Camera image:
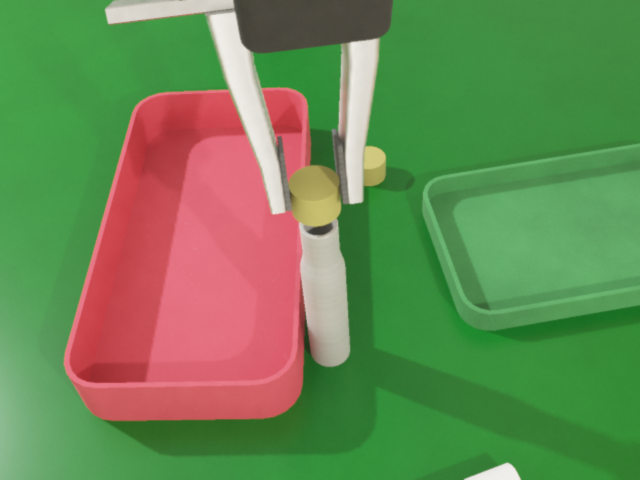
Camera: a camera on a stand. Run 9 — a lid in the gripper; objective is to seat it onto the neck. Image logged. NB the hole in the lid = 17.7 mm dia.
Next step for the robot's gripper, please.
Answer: It's lined up and straight, so slide it straight on.
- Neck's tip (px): (318, 223)
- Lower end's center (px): (316, 208)
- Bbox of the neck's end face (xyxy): [299, 210, 337, 238]
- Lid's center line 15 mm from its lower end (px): (313, 182)
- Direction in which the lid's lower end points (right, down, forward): [0.07, 0.66, 0.75]
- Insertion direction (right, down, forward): [0.07, 0.66, 0.75]
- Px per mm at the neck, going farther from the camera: 1.7
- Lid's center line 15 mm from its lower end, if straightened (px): (313, 182)
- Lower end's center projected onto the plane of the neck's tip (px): (317, 223)
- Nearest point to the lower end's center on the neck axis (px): (317, 209)
